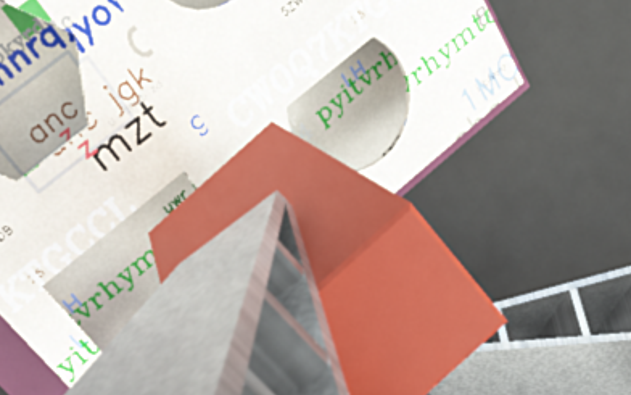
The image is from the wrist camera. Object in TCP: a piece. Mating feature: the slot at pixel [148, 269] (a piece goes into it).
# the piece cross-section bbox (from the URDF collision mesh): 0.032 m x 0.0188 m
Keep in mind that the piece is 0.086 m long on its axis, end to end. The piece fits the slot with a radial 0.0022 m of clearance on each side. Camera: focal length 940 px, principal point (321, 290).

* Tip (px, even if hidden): (241, 211)
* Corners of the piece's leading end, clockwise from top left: (151, 232), (270, 124), (328, 192), (213, 296)
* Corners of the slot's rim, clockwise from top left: (41, 286), (184, 170), (246, 254), (114, 366)
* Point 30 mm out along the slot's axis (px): (194, 312)
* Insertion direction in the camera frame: [-0.43, -0.27, 0.86]
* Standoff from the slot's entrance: 13.4 mm
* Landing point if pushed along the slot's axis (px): (218, 199)
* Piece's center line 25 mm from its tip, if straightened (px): (293, 240)
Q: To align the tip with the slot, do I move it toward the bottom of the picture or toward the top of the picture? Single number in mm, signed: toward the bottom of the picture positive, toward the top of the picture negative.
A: 13.3
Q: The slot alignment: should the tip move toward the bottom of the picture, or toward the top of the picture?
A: Down
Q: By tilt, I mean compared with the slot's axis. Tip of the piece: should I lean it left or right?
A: Left.
